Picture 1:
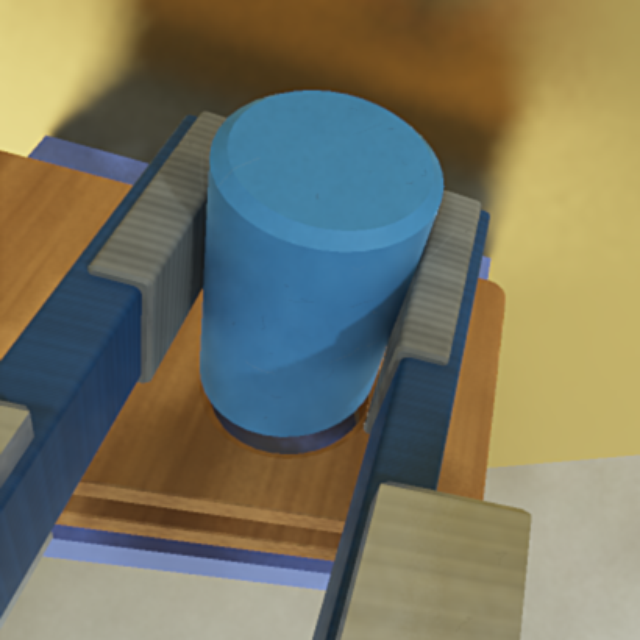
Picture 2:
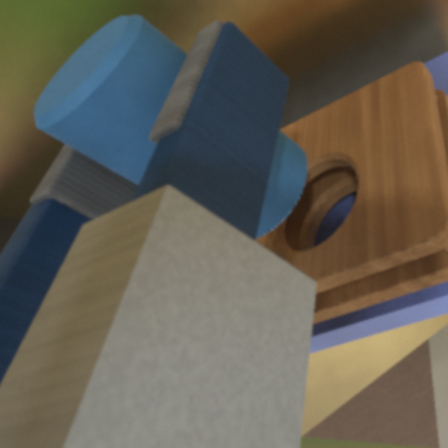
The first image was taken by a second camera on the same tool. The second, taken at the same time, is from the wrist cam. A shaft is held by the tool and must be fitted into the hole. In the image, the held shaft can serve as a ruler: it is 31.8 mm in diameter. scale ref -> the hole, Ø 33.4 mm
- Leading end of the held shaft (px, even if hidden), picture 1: [291, 365]
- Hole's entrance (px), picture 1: [295, 380]
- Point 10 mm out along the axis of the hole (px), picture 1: [301, 355]
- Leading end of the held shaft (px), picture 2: [269, 192]
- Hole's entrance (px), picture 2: [312, 199]
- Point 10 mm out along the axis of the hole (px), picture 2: [292, 184]
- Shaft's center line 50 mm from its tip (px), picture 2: [119, 89]
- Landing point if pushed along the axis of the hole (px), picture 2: [308, 221]
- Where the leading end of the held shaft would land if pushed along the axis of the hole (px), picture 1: [280, 411]

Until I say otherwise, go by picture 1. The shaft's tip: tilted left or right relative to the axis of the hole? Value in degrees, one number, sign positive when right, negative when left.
1

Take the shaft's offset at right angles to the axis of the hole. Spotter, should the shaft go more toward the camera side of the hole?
No

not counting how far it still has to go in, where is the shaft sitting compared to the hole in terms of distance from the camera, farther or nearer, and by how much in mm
nearer, 8 mm

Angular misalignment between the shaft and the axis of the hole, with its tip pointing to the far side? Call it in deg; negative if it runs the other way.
2

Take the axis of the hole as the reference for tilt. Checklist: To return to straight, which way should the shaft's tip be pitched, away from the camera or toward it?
The tip should be pitched 2° toward the camera.
